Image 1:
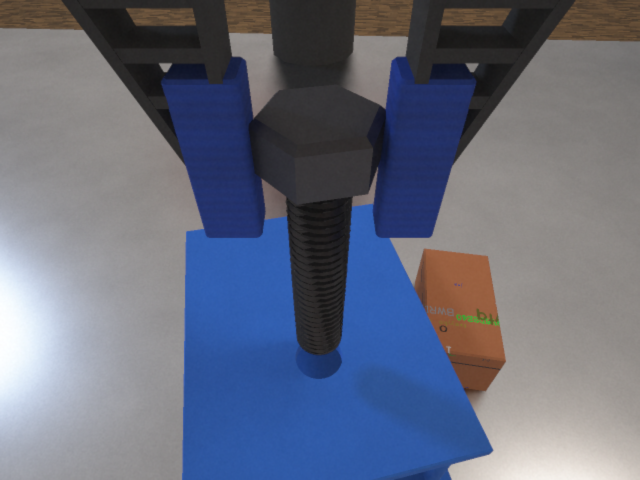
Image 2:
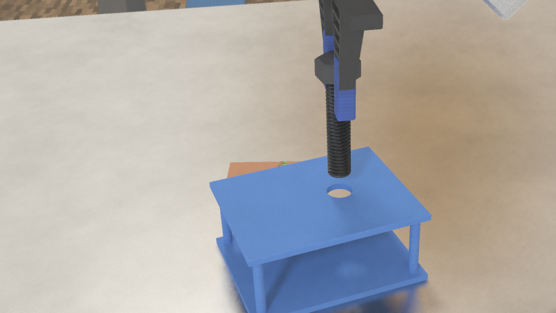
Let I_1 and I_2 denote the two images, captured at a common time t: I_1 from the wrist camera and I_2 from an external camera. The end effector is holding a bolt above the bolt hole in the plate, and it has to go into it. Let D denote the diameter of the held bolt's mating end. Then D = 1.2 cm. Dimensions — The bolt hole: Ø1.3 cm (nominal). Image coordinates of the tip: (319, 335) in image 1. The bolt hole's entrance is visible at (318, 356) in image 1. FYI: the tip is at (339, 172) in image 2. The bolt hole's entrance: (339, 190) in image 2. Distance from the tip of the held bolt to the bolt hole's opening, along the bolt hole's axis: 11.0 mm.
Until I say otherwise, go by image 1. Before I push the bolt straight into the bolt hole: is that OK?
Yes. It's lined up and straight, so guide it straight in.
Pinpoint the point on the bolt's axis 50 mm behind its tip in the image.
(319, 177)
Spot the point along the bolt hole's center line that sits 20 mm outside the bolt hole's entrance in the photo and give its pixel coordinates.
(318, 315)
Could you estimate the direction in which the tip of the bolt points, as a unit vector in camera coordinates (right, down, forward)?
[0.00, 0.70, 0.71]
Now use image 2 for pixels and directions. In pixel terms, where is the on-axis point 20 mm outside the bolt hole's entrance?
(338, 156)
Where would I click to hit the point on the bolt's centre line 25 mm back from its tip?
(338, 128)
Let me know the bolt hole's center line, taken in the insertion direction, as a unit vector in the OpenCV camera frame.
[0.05, 0.86, 0.51]
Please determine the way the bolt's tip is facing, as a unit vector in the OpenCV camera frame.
[0.05, 0.86, 0.51]
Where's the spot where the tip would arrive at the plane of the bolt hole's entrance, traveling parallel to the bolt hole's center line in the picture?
(339, 190)
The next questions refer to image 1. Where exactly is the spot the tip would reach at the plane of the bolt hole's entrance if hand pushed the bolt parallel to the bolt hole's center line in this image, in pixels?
(319, 356)
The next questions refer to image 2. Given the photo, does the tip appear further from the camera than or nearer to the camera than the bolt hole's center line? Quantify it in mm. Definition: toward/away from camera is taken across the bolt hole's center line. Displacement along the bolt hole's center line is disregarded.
0 mm
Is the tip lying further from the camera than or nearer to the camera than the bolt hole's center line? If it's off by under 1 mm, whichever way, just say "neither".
neither
